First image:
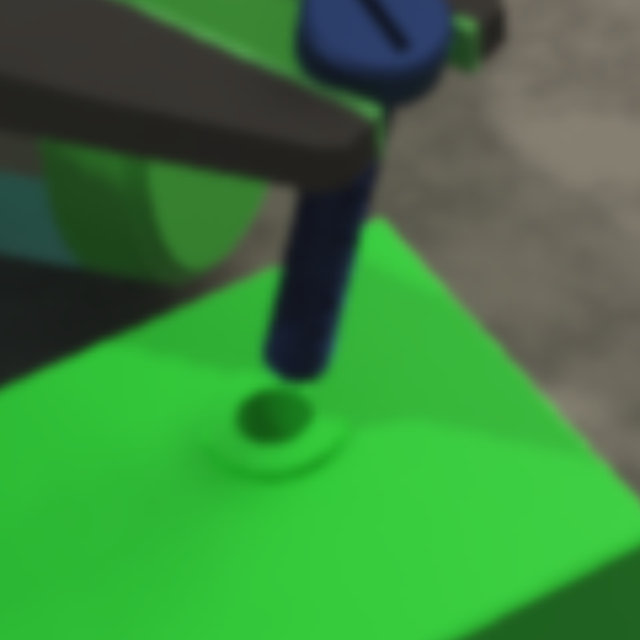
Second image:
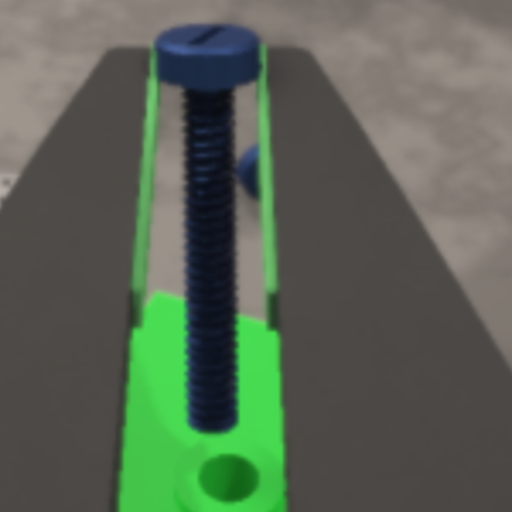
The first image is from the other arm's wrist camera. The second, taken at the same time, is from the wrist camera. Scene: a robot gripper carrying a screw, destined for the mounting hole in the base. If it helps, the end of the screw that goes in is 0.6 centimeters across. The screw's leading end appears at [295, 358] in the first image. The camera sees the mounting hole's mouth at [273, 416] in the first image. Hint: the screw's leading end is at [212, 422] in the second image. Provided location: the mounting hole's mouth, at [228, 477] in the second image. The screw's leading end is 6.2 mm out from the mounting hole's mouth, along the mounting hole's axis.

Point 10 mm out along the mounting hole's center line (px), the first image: [263, 330]
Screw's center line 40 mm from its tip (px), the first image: [372, 39]
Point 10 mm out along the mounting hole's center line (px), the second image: [228, 406]
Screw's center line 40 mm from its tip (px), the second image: [208, 62]
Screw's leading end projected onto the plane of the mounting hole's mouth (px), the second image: [212, 466]
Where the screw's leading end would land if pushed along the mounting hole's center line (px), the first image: [301, 410]
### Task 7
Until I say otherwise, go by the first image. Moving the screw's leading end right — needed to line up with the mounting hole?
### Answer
No
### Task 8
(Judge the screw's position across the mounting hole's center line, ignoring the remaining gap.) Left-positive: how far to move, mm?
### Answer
2.3 mm
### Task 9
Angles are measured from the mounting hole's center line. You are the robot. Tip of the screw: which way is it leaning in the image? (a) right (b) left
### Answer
b
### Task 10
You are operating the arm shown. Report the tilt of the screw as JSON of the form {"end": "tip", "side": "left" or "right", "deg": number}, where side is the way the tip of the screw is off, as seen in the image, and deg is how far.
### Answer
{"end": "tip", "side": "left", "deg": 12}
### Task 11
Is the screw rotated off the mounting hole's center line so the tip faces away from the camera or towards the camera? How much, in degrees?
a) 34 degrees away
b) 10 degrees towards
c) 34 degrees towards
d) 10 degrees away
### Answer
d
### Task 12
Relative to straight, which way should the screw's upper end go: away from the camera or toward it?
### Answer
Its upper end should go away from the camera.
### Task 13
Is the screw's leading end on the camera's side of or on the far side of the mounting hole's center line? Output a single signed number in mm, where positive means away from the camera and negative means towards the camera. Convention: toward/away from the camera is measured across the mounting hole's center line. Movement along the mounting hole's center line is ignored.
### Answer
0.2
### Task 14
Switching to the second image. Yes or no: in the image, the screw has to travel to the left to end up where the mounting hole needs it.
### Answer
No
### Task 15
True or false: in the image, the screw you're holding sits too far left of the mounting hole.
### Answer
True
